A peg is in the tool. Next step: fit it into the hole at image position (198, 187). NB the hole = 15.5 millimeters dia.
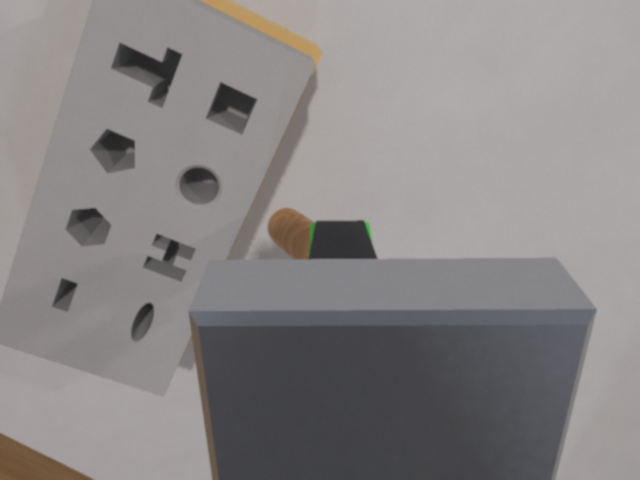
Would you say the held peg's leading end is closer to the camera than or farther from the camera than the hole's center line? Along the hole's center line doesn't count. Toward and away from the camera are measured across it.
farther
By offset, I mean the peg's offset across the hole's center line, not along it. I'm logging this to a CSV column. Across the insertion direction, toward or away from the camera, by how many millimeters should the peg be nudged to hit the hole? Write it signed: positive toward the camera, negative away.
4
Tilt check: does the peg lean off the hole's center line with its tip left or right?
left
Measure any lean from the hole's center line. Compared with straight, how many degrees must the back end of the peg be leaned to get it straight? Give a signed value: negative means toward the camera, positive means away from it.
+12°
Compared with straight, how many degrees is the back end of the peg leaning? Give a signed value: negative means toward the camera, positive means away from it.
-12°
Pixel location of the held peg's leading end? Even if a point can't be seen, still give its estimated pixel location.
(285, 226)
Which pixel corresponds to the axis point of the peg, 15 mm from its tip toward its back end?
(297, 235)
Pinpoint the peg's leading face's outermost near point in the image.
(287, 210)
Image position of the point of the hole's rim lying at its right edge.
(218, 190)
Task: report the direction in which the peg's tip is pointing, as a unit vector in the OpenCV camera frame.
[-0.34, -0.24, 0.91]
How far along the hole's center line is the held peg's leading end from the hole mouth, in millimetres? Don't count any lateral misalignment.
14 mm
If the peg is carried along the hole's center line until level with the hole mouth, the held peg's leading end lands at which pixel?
(284, 212)
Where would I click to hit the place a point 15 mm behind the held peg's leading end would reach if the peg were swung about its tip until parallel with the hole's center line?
(285, 241)
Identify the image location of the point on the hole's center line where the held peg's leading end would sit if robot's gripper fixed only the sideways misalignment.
(193, 199)
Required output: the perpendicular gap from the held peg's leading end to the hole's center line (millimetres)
35
